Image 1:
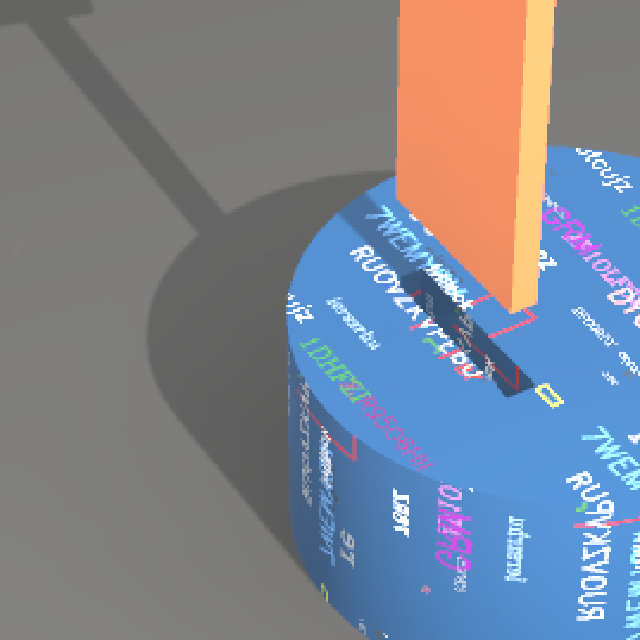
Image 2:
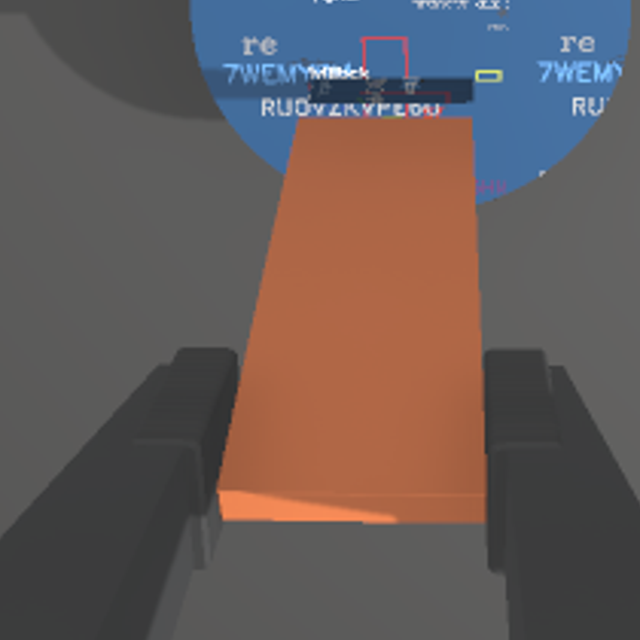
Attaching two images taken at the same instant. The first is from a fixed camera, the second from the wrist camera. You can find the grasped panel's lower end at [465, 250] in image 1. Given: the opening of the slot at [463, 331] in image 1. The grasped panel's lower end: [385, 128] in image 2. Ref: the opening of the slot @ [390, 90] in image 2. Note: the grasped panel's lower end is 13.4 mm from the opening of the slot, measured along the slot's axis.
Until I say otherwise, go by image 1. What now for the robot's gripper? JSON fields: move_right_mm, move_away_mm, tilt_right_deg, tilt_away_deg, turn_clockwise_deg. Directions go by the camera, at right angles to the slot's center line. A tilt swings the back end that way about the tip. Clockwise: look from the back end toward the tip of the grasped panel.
{"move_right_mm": 0.2, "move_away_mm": -0.1, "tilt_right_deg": 0, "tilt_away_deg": 0, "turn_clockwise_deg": 0}

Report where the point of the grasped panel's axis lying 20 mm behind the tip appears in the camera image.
[470, 123]

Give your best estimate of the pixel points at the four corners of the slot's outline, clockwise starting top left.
[393, 279], [421, 267], [536, 385], [507, 398]

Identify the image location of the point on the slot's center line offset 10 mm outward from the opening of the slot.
[466, 272]

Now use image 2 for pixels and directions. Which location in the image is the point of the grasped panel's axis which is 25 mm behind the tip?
[377, 211]

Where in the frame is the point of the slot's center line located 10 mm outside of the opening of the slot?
[387, 118]

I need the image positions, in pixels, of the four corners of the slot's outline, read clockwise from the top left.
[306, 78], [473, 77], [473, 102], [308, 103]

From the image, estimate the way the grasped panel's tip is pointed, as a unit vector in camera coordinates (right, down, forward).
[0.01, -0.45, 0.89]

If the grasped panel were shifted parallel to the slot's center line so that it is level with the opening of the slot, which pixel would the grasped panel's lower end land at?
[388, 91]

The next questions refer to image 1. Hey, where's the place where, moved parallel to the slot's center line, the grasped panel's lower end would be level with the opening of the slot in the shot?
[462, 330]
